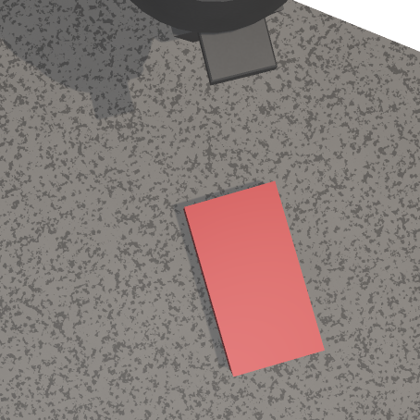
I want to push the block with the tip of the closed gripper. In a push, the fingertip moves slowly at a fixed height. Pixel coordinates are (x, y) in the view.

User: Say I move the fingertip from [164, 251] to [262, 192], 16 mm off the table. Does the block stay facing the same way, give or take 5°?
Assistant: No
